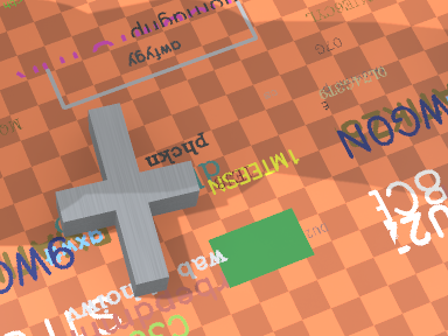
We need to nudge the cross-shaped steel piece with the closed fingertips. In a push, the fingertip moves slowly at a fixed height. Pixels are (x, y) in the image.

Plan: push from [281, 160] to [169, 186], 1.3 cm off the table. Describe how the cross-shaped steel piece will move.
It slides along with almost no turn.
